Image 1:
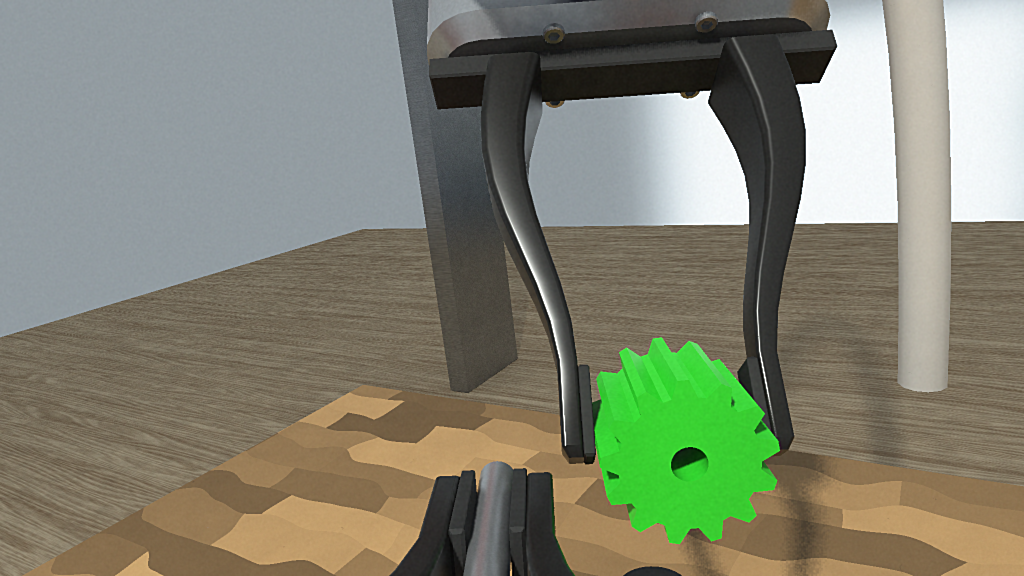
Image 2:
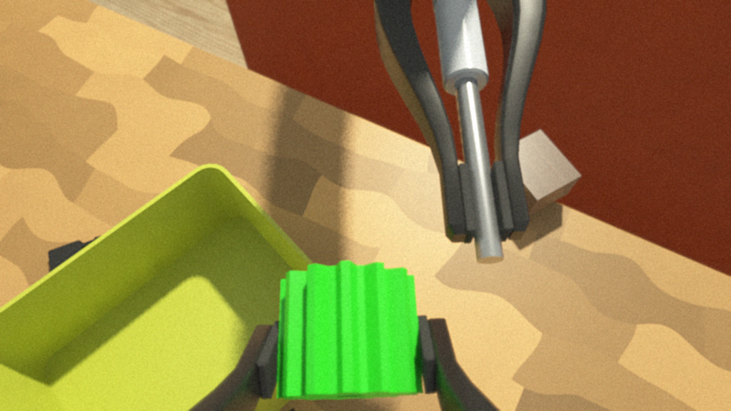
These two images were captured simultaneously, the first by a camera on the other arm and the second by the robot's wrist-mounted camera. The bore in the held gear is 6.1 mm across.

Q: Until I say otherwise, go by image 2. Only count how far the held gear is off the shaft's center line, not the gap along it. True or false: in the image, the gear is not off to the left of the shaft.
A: False
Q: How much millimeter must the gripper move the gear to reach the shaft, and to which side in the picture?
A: 31 mm to the right
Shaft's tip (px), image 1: [497, 477]
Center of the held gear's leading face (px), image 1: [689, 464]
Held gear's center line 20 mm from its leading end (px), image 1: [666, 416]
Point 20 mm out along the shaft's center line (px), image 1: [503, 427]
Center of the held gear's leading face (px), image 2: [347, 280]
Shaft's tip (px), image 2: [490, 260]
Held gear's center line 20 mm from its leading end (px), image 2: [350, 375]
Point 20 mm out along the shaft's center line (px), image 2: [503, 355]
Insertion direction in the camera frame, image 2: [-0.03, -0.91, 0.40]
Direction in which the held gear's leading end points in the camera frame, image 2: [-0.03, -0.91, 0.40]
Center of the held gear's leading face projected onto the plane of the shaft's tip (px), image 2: [347, 267]
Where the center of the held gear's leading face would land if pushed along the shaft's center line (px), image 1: [693, 472]
